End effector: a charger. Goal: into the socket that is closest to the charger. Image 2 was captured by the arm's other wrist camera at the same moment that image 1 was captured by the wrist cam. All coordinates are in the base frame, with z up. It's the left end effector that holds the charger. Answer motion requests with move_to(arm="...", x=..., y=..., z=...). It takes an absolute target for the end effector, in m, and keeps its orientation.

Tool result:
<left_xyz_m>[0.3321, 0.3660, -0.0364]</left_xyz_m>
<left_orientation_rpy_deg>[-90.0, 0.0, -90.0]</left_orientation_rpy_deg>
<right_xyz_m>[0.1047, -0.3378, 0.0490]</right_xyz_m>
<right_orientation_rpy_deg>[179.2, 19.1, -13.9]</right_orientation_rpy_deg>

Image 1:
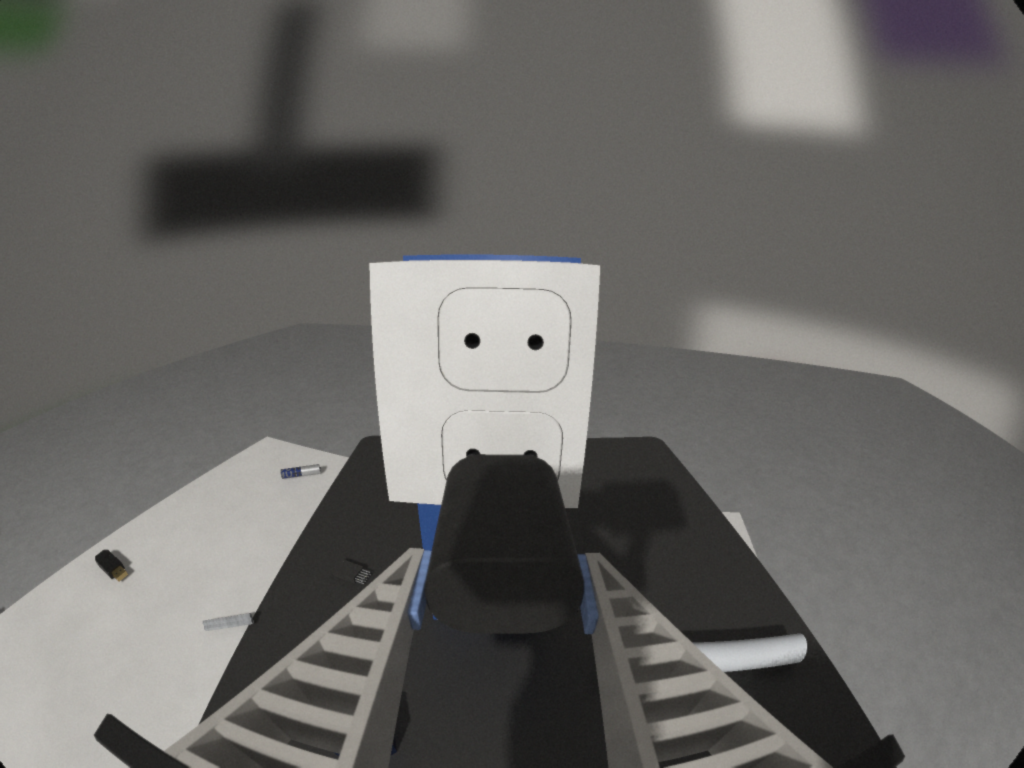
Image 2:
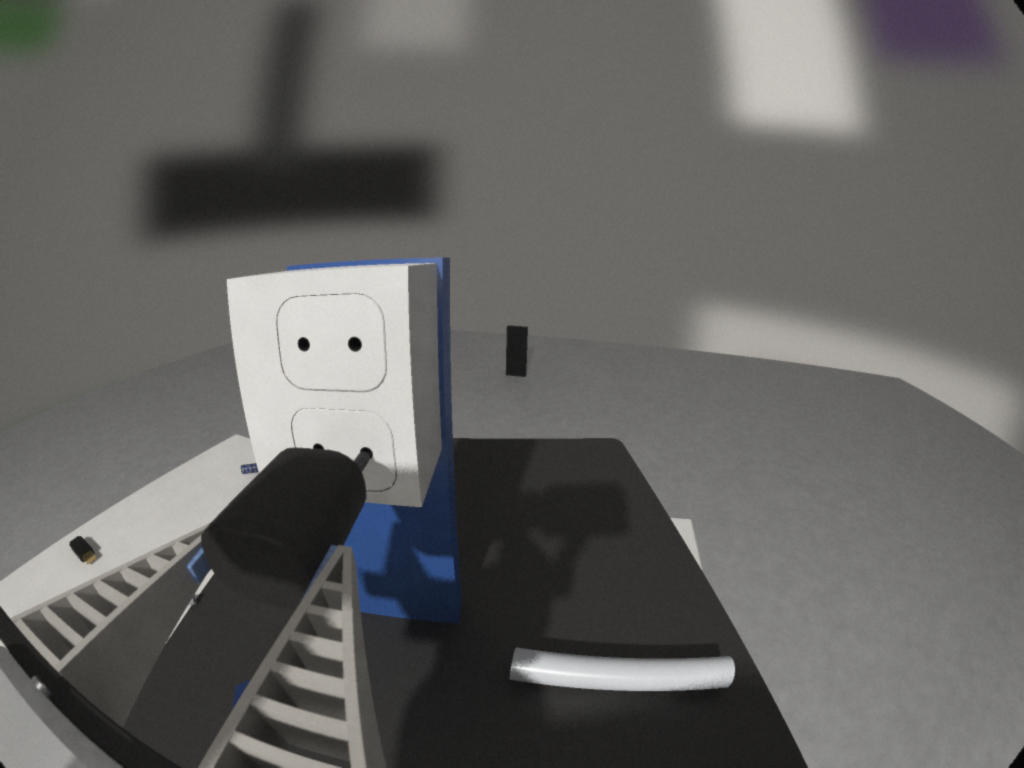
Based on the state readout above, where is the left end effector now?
[0.3321, 0.3660, -0.0364]
